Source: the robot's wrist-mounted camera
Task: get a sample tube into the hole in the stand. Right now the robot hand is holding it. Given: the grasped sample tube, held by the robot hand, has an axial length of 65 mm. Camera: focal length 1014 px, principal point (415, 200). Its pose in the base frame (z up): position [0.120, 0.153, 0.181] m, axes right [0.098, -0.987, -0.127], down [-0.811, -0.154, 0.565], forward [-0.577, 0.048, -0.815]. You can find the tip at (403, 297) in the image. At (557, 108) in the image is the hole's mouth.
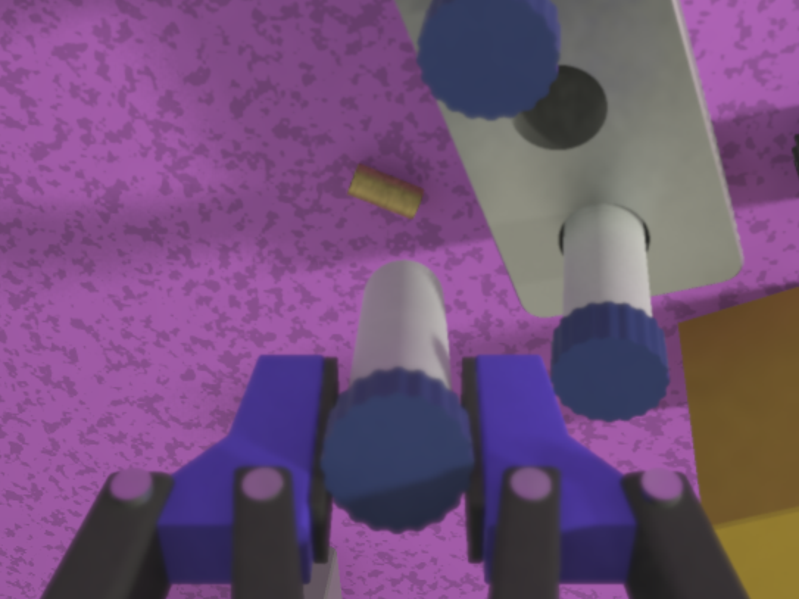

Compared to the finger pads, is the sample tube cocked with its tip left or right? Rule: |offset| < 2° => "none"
none
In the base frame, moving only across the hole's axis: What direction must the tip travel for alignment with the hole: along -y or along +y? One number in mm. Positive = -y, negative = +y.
21
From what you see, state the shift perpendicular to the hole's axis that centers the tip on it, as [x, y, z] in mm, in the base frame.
[36.3, -21.4, 0.0]
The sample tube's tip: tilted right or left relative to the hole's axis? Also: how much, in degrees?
5° left
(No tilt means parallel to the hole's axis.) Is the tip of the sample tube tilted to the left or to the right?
The tip is tilted to the left.
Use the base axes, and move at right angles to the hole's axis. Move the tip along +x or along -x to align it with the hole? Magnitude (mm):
36 mm +x
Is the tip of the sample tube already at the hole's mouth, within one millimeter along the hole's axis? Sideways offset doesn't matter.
No
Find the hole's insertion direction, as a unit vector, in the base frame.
[0.00, 0.00, -1.00]
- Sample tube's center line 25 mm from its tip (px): (401, 345)
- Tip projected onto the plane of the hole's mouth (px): (412, 256)
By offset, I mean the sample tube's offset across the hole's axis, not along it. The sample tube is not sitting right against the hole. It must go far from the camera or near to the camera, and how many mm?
Near to the camera, by 36 mm.
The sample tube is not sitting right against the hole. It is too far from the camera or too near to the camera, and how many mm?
Too far from the camera, by 36 mm.
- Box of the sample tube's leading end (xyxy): [368, 262, 439, 330]
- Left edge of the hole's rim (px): (509, 102)
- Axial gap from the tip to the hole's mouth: 12 mm
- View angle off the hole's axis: 29°
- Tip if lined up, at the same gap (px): (556, 146)
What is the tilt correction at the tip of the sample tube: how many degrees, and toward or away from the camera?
23° toward the camera
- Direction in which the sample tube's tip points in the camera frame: [0.00, -0.21, 0.98]
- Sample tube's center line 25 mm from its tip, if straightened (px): (382, 397)
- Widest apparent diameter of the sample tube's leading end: 72 px
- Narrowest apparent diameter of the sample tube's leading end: 68 px
